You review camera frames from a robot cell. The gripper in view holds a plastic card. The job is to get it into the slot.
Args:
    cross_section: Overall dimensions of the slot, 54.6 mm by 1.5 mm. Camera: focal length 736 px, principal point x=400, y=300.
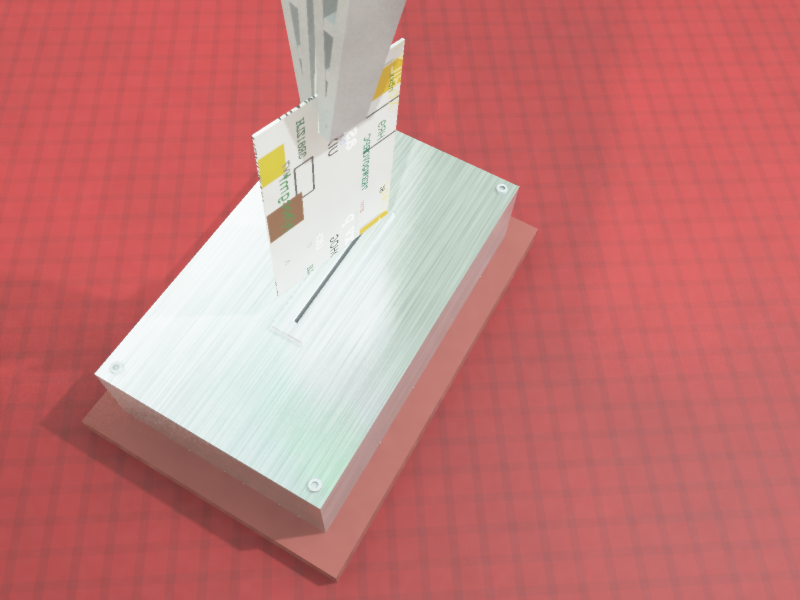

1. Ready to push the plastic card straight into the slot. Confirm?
Not yet. Twist the plastic card 16° anticlockwise, as seen from its back end. Then push it straight in.

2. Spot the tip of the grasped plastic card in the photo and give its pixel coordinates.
x=334, y=253

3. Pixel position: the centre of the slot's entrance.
x=335, y=266

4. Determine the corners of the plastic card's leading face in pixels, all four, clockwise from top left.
x=280, y=293, x=383, y=214, x=384, y=216, x=281, y=295

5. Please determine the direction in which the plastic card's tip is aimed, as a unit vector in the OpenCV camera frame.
[-0.07, 0.47, 0.88]

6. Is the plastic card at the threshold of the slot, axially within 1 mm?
no

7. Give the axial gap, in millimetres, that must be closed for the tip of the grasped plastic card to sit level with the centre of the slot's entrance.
9.2 mm

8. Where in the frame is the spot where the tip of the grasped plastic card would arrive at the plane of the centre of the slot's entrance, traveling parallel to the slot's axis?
x=335, y=266

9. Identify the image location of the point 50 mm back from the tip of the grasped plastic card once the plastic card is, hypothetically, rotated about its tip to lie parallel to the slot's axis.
x=327, y=166

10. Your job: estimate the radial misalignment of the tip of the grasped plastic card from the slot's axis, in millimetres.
0.0 mm
